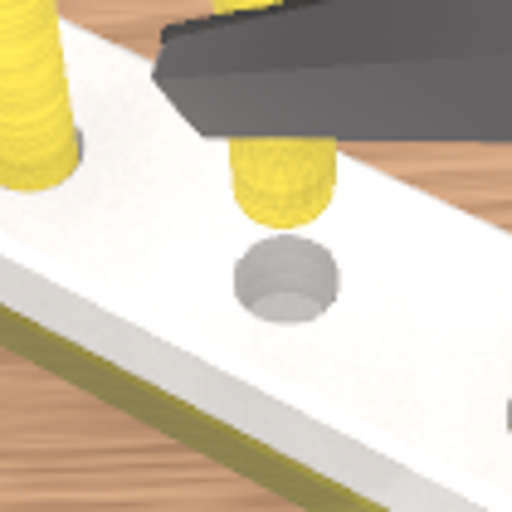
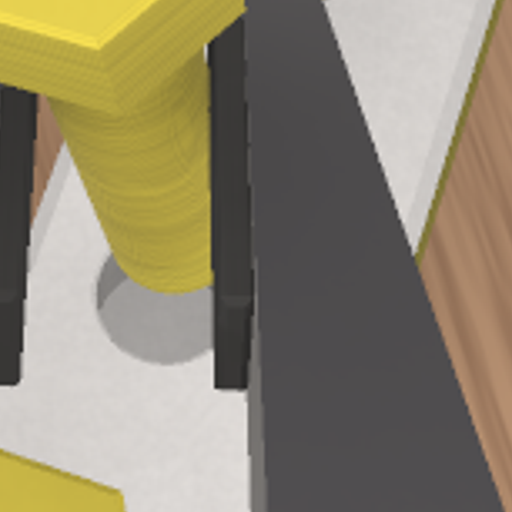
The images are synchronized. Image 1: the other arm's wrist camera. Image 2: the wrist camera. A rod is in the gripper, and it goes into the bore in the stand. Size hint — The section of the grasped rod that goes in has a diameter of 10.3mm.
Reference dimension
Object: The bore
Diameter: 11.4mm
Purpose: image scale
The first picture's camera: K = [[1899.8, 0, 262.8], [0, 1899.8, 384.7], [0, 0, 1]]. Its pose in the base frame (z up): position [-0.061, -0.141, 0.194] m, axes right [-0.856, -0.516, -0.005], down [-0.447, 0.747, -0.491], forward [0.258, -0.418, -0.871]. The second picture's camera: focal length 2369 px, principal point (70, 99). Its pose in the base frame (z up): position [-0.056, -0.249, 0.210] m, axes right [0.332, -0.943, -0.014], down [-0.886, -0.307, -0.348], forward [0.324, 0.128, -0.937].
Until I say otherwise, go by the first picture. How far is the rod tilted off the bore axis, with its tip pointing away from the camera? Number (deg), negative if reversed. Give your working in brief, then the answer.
Tip at (283, 183)
10 mm back along its center line: (281, 133)
If it were straight, that would be at (284, 122)
The difference has a component of 10.3 px toward the camera
At about 8.45 px/mm, that's 10.3 / 8.45 = 1.2 mm
Its tail end leans asin(1.2 / 10) = 7° that way, so its tip points away from the camera
Final answer: +7

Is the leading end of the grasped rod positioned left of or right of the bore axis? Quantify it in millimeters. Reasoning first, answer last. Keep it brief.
Tip at (283, 183), bore at (286, 277)
Gap along the axis ≈ 16.6 mm
Pushed straight in, it lands at (283, 273)
Its miss has a component of 3.5 px left
Scale that way ≈ 9.3 px/mm
Offset = 3.5 / 9.3 = 0.4 mm
Final answer: Left, 0.4 mm

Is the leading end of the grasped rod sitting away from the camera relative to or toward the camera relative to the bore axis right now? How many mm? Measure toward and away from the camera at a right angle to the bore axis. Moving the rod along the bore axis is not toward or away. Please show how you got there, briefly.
The first picture: tip at (283, 183), bore at (286, 277)
The second picture: tip at (175, 229), bore at (165, 293)
Let g be the gap along the axis, d the offset away from the first picture's camera, and s the offset to the right in the first picture
s ≈ -0.4 mm
In the first picture it looks 9.3 mm out along the axis: 0.54 g + 0.84 d = 9.3
In the second picture it looks 0.3 mm across the axis (right is positive): 0.96 d + 0.29 s = 0.3
Solving: g = 16.5 mm, d = 0.4 mm
Final answer: Away, 0.4 mm

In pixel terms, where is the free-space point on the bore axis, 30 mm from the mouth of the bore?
(288, 103)

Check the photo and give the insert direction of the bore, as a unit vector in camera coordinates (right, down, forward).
[0.01, 0.49, 0.87]

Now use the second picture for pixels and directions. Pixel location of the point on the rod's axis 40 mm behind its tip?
(111, 30)

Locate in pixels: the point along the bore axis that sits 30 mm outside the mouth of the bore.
(176, 178)

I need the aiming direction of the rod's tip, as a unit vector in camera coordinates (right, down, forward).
[0.14, 0.35, 0.93]

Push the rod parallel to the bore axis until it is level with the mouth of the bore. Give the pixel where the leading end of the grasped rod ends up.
(170, 288)

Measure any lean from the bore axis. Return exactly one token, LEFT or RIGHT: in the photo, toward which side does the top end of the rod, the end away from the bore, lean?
LEFT

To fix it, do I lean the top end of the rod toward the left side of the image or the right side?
Right side
